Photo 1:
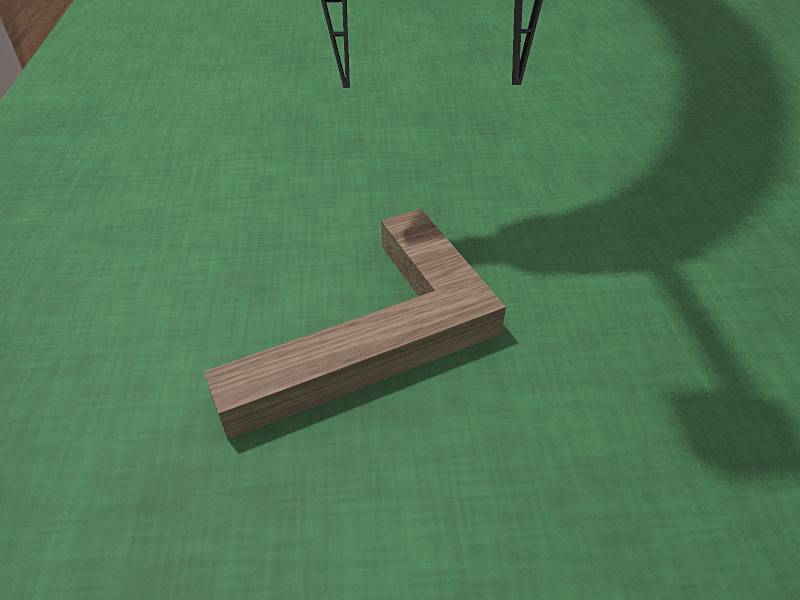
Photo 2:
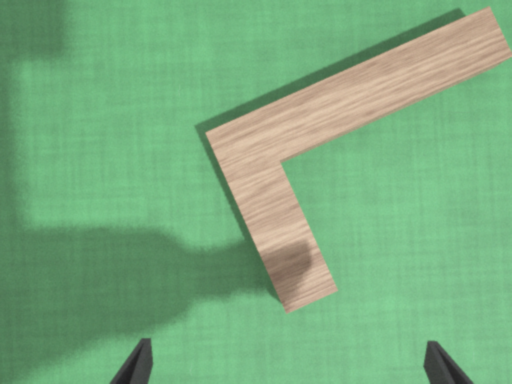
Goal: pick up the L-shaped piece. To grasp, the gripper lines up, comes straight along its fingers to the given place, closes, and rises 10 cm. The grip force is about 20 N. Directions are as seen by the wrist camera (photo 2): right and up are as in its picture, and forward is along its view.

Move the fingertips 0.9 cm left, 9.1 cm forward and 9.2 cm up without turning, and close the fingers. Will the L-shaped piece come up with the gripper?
No

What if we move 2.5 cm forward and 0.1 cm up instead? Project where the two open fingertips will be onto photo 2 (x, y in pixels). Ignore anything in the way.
(165, 326) and (403, 328)

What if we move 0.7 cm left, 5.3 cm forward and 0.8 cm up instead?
(161, 292) and (366, 294)
